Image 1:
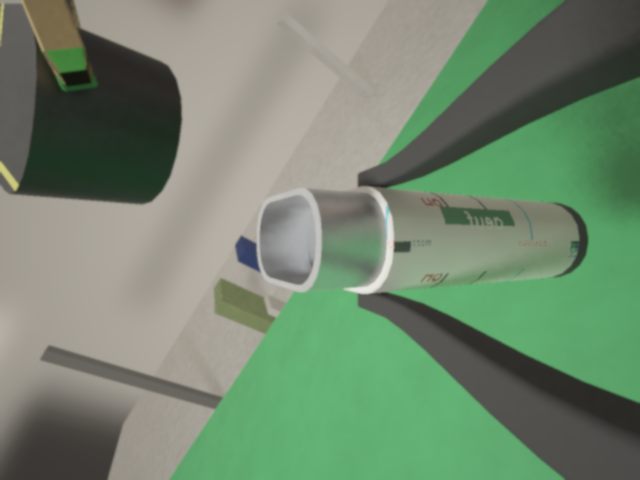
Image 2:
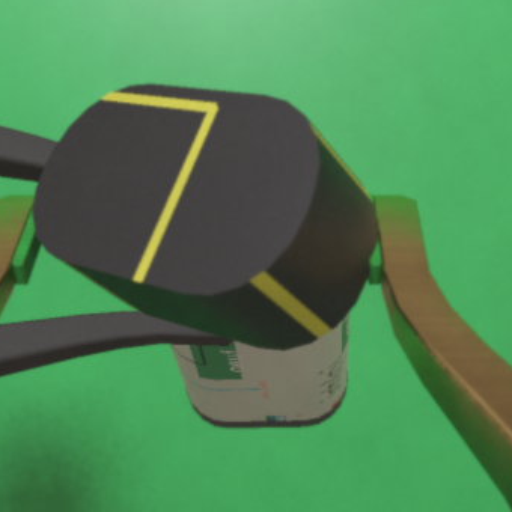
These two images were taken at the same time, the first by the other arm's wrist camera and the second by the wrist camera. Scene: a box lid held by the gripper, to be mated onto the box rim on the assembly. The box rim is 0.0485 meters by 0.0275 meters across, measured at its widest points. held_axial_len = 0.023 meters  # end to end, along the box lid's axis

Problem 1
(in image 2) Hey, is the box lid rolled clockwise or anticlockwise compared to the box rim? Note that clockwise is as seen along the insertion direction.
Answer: clockwise

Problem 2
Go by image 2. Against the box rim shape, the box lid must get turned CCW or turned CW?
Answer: CCW
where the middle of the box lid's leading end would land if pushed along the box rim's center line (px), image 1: (278,145)
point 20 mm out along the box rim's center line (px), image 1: (212,239)
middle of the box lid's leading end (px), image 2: (236,238)
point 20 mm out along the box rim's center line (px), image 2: (233,157)
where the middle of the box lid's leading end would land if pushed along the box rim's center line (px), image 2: (251,328)
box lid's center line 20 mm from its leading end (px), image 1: (21,98)
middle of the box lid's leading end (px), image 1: (126,124)
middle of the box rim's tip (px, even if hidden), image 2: (240,203)
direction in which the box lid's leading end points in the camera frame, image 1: [0.62, 0.00, 0.78]
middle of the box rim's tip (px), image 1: (282,239)
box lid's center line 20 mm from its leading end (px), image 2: (177,186)

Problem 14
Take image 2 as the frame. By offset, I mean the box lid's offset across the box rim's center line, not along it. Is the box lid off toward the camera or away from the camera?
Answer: toward the camera

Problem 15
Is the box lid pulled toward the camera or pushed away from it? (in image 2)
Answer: pulled

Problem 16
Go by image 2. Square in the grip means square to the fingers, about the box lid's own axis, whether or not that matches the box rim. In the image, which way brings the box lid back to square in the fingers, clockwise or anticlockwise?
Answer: anticlockwise

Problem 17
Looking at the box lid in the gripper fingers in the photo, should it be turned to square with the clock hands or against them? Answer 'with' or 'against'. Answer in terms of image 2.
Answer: against

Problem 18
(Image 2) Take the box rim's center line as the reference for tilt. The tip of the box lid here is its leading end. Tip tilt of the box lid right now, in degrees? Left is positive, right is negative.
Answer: -23°

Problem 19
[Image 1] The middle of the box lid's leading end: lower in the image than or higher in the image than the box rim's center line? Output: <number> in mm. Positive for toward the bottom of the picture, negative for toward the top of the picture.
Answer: -27.8

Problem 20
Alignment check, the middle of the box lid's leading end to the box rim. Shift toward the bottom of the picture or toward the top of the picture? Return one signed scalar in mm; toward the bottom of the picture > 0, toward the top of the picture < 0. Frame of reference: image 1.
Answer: 27.8
